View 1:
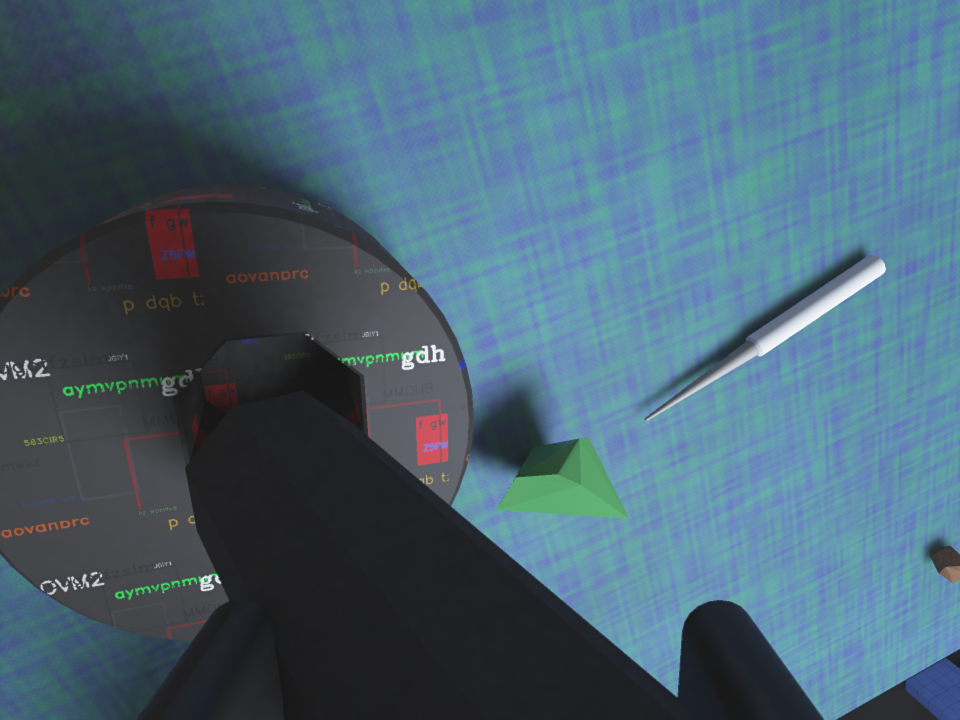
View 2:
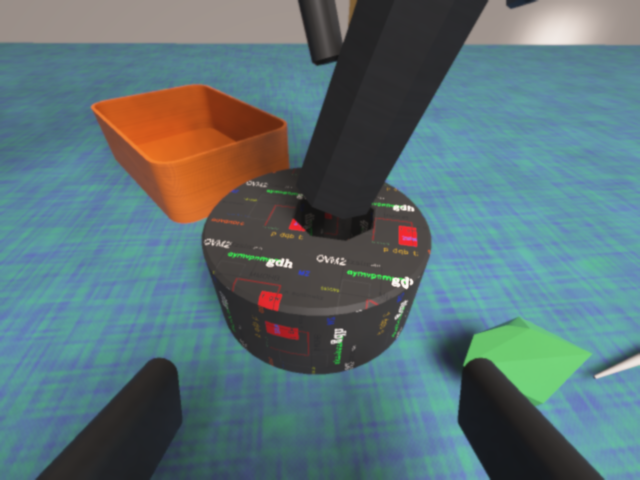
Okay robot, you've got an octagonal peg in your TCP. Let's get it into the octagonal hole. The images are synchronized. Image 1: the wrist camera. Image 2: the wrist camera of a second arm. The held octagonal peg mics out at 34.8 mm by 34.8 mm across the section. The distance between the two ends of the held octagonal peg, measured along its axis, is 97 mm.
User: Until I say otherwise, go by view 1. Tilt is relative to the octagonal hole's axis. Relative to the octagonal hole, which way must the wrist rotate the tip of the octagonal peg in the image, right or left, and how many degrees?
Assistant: Right, 18 degrees
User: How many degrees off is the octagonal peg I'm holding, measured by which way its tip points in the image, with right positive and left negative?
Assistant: -18°
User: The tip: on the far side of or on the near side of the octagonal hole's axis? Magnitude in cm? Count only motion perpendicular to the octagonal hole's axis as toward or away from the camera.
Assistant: Far side, 0.53 cm
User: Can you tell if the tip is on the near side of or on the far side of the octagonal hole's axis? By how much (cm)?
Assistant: Far side, 0.53 cm
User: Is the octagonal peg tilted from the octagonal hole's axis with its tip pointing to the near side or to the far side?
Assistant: Far side
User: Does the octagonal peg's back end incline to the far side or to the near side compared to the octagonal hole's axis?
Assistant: Near side
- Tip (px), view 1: (278, 473)
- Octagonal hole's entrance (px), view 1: (276, 419)
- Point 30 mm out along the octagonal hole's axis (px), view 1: (277, 485)
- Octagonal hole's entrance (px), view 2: (334, 212)
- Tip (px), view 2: (333, 191)
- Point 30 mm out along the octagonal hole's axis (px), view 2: (337, 159)
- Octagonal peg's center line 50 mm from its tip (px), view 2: (381, 83)
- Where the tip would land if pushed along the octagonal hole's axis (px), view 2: (332, 218)
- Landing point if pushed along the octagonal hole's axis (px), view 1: (277, 440)
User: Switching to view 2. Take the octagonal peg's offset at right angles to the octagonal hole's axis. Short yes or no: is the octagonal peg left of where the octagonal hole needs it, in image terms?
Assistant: Yes
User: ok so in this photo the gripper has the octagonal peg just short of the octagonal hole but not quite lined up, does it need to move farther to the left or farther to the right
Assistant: farther to the right
